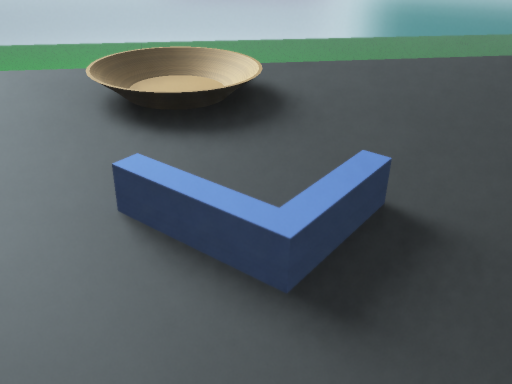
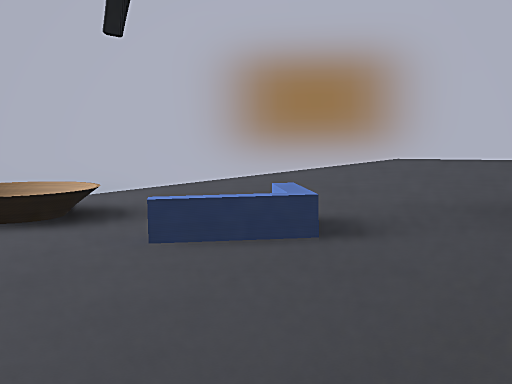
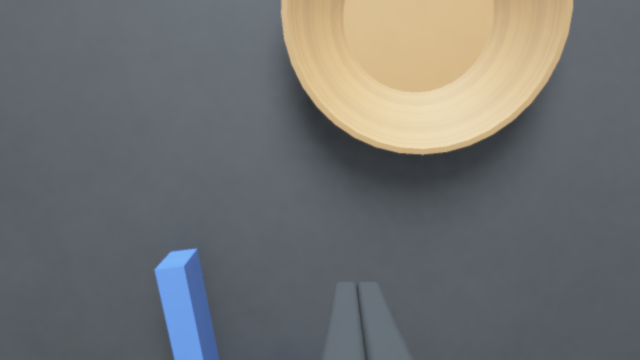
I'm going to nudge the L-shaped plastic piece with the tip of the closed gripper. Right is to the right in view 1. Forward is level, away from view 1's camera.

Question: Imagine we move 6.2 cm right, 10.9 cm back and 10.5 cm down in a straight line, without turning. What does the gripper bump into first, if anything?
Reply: Nothing
